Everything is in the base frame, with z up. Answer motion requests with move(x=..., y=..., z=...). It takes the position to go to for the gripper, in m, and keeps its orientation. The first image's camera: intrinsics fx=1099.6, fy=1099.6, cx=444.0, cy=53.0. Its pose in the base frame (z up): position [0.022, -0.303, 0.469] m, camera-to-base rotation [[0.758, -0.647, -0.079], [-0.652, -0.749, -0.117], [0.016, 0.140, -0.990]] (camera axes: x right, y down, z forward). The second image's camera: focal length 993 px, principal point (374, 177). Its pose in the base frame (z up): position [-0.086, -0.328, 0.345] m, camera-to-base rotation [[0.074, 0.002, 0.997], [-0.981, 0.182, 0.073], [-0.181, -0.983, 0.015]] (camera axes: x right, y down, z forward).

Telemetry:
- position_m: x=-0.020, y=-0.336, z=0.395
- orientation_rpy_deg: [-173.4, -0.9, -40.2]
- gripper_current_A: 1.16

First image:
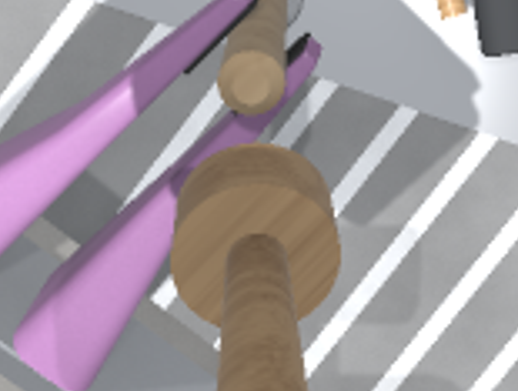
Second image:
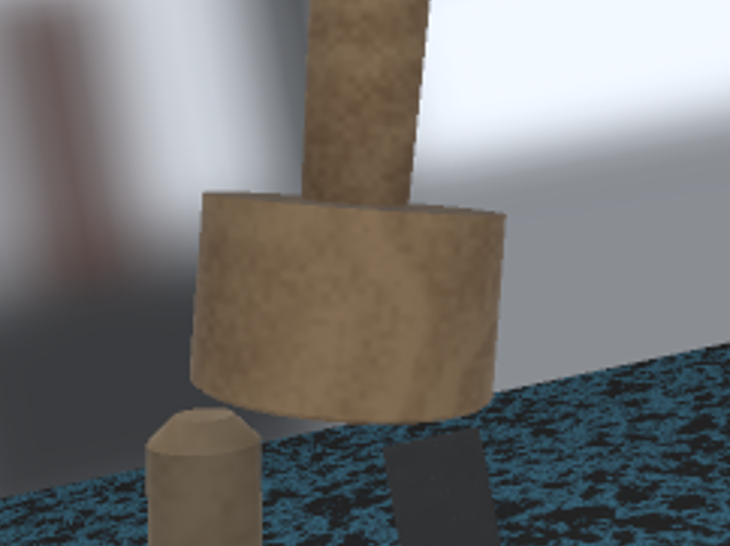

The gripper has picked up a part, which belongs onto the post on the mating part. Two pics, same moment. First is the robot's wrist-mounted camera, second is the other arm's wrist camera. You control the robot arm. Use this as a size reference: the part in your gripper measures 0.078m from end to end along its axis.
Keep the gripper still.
move(x=-0.020, y=-0.336, z=0.395)

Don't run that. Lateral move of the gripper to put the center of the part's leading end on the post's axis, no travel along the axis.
move(x=-0.010, y=-0.324, z=0.397)
